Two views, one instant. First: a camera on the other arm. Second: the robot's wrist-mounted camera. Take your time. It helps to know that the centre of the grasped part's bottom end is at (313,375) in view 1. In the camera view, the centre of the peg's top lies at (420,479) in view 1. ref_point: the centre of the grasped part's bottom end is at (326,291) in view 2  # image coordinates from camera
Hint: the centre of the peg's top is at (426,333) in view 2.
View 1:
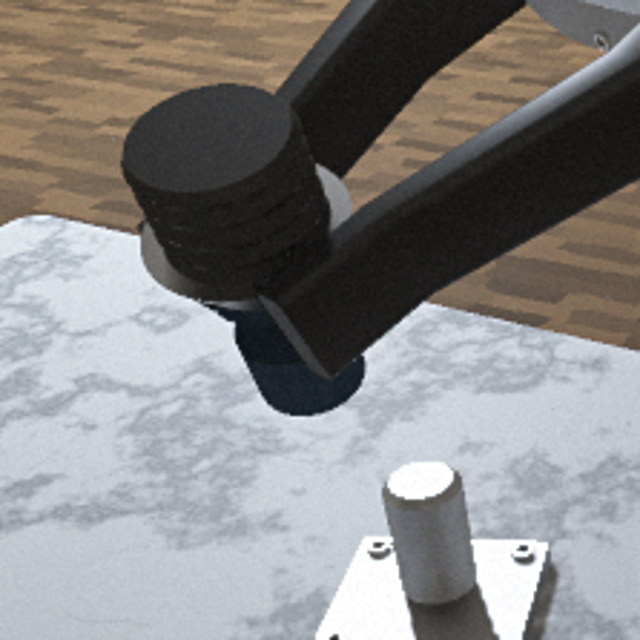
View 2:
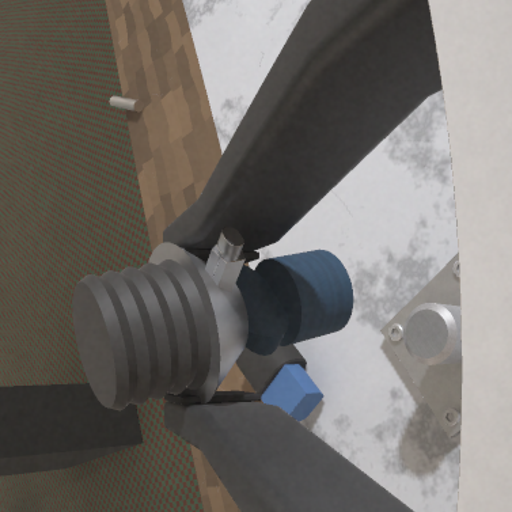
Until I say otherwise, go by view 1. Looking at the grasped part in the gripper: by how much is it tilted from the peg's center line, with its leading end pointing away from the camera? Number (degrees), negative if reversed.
18
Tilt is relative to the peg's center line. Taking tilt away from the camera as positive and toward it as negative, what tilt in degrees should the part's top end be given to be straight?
+18°
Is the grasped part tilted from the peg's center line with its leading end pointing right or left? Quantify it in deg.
right, 6 deg
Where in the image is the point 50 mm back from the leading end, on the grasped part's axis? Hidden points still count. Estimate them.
(236,200)
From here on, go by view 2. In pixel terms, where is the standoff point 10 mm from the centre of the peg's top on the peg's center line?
(409,333)
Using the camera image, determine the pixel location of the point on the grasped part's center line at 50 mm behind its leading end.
(154,330)
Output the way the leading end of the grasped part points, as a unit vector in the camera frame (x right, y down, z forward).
[0.88, -0.22, 0.42]
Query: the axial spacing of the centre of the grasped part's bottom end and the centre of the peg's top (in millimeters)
29.9 mm
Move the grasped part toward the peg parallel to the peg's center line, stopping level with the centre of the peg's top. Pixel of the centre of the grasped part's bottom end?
(385,297)
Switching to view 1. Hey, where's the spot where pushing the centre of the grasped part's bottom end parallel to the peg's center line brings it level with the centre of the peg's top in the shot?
(339,488)
